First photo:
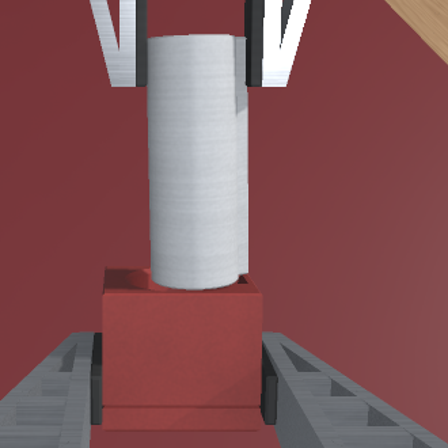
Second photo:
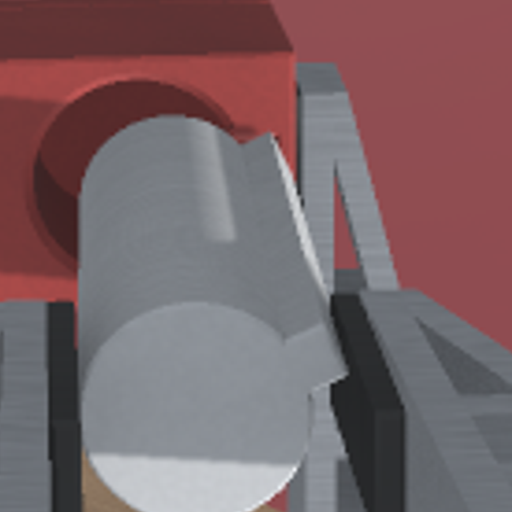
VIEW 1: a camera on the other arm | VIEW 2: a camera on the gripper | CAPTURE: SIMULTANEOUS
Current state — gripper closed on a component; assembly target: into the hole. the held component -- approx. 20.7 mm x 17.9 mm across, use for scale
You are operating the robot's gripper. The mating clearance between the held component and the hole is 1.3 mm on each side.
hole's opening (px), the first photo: [178, 278]
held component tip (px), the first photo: [194, 278]
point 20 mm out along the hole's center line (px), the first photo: [178, 183]
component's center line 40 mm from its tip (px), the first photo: [191, 83]
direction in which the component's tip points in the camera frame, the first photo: [0.03, 0.99, 0.12]
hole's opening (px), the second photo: [137, 182]
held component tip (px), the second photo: [171, 202]
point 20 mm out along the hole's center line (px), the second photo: [148, 251]
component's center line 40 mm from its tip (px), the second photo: [189, 366]
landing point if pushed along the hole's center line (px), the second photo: [171, 201]
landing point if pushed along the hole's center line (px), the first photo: [194, 280]
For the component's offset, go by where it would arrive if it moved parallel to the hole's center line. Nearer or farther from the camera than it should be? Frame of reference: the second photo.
farther
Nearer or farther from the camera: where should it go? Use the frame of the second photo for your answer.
nearer
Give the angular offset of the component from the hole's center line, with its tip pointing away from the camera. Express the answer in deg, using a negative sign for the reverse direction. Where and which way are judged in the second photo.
0
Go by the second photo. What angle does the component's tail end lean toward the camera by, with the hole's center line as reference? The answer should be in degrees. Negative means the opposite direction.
0
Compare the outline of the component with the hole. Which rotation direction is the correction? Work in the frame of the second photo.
Clockwise
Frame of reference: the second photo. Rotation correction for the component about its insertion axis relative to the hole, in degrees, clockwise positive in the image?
+25
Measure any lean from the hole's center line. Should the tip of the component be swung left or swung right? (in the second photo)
It should be swung left.
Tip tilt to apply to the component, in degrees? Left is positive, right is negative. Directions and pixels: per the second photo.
+2°
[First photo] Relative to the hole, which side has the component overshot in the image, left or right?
Right
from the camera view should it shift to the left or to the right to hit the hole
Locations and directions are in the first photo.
to the left
